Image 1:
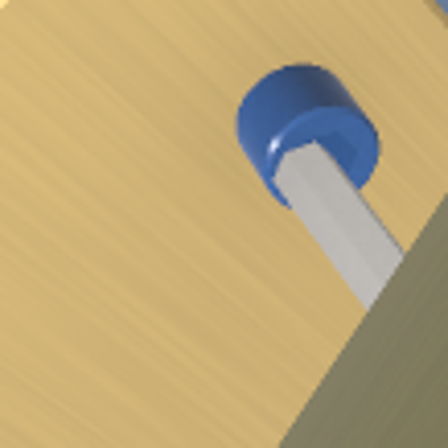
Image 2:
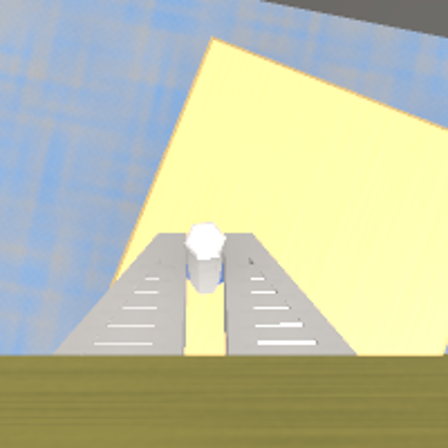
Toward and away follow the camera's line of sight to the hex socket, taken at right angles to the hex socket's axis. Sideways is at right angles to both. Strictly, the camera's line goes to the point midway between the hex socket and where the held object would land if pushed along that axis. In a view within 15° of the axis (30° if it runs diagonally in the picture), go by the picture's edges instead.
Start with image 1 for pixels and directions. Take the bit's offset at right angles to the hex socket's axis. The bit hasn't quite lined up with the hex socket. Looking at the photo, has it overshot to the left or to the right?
It has overshot to the left.
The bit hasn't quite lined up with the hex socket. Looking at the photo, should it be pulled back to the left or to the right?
It should be pulled back to the right.
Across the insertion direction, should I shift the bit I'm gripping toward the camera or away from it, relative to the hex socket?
I should shift it away from the camera.
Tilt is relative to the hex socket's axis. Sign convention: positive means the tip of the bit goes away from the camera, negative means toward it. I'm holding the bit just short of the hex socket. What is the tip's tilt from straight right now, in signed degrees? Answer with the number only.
-8
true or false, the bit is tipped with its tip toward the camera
true
